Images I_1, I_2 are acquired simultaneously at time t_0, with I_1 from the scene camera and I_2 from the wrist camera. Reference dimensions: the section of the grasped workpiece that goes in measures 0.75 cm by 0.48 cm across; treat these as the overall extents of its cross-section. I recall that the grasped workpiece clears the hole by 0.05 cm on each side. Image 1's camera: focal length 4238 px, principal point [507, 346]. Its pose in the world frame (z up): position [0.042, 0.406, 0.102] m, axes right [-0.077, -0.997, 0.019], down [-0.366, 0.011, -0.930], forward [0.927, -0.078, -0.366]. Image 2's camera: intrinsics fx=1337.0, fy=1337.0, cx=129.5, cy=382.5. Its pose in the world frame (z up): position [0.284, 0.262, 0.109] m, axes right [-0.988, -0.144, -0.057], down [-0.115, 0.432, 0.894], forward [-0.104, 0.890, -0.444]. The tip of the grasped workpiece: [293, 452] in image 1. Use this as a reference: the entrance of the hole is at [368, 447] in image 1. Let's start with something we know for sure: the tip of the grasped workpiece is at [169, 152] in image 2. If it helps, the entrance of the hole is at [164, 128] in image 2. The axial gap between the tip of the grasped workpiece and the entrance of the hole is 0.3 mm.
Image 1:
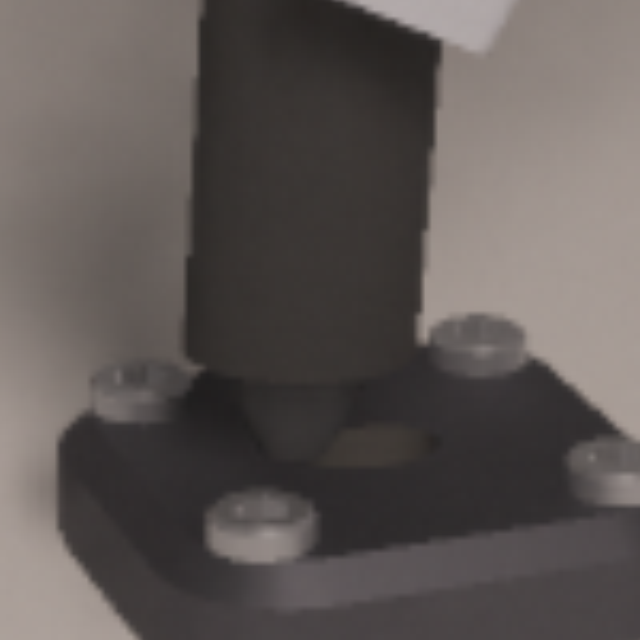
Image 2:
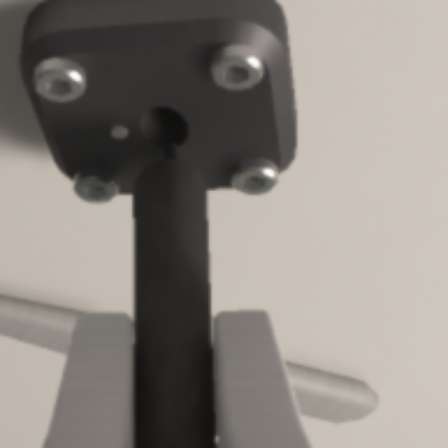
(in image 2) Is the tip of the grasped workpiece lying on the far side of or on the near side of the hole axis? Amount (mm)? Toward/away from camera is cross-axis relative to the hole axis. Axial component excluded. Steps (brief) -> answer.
Image 2: leading end at [169, 152], hole at [164, 128]
Image 1: leading end at [293, 452], hole at [368, 447]
Let g be the gap along the axis, d the offset away from image 2's camera, and s the offset to the right in image 2
s ≈ 0.7 mm
In image 2 it looks 2.9 mm out along the axis: 0.8 g + 0.6 d = 2.9
In image 1 it looks -4.3 mm across the axis (right is positive): -0.98 d + 0.18 s = -4.3
Solving: g = 0.2 mm, d = 4.5 mm
So: Far side, 4.5 mm

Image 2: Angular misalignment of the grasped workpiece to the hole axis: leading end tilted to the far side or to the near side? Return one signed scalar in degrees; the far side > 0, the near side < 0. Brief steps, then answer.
Leading end at [169, 152]
30 mm back along its center line: [173, 357]
If it were straight, that would be at [157, 363]
The difference has a component of 6.0 px to the near side
At about 3.98 px/mm, that's 6.0 / 3.98 = 1.5 mm
Its tail end leans asin(1.5 / 30) = 3° that way, so its leading end points to the far side
So: 3

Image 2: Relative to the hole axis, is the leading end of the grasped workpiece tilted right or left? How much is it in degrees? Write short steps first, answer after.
Leading end at [169, 152]
30 mm back along its center line: [173, 357]
If it were straight, that would be at [157, 363]
The difference has a component of 15.0 px right
At about 8.65 px/mm, that's 15.0 / 8.65 = 1.7 mm
Its tail end leans asin(1.7 / 30) = 3° that way, so its leading end points left
So: Left, 3°

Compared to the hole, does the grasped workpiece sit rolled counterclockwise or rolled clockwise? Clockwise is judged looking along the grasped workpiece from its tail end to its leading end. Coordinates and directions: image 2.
Clockwise

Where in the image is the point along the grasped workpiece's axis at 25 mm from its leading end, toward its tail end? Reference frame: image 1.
[320, 41]

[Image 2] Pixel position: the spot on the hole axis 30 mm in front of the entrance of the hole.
[152, 342]

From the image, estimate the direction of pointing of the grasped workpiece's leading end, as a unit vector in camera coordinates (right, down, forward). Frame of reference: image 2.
[0.00, -0.87, 0.49]

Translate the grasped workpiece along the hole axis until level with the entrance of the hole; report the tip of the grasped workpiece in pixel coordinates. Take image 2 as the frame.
[169, 150]

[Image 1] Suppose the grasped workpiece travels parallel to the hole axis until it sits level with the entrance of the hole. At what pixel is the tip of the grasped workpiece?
[293, 456]
